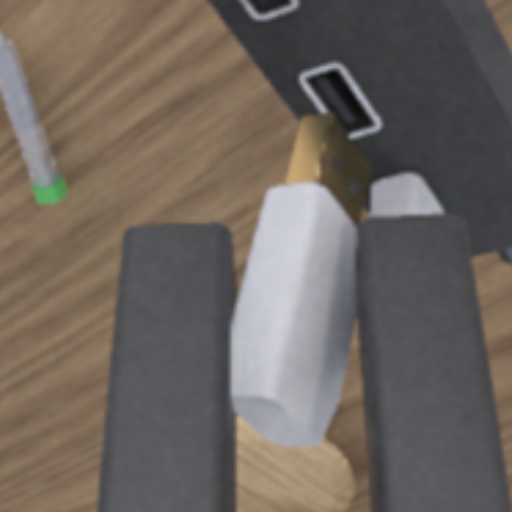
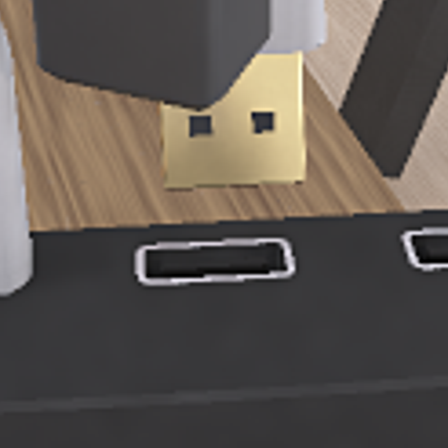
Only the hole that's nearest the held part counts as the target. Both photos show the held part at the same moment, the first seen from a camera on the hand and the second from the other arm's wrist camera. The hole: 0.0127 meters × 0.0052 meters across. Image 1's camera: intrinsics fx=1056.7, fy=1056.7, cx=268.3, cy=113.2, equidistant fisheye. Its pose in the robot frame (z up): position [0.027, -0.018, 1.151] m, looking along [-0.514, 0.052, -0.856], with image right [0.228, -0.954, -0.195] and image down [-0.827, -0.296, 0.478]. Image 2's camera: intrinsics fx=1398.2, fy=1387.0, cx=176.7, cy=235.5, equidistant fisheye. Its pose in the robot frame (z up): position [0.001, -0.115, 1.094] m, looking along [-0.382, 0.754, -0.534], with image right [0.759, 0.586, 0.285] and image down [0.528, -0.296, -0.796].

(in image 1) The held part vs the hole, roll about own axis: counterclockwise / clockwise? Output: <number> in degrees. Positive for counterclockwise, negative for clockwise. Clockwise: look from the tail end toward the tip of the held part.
-1
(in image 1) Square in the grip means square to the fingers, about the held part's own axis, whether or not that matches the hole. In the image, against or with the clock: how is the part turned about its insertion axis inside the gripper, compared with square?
against the clock
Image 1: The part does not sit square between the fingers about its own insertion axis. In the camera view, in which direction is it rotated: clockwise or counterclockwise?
Counterclockwise
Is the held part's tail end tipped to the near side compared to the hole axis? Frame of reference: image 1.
no
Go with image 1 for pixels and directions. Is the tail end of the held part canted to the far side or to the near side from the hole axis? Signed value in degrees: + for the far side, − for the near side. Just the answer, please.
5
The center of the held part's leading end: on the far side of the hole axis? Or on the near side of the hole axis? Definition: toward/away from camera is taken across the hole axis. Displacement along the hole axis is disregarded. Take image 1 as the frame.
near side
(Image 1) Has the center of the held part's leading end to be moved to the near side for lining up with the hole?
no
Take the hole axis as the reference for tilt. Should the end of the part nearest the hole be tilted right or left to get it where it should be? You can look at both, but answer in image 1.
left
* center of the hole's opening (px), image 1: (341, 102)
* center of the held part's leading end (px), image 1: (337, 142)
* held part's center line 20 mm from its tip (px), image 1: (307, 275)
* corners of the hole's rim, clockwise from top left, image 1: (302, 77), (337, 65), (378, 126), (344, 136)
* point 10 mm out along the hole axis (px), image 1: (338, 157)
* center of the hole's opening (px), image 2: (214, 261)
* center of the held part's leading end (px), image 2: (233, 178)
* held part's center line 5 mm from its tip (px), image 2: (230, 123)
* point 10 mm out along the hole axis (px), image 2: (212, 164)
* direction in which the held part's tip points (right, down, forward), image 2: [0.05, 0.92, 0.39]
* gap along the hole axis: 9 mm
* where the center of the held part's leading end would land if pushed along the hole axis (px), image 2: (234, 264)
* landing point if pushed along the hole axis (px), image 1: (340, 92)
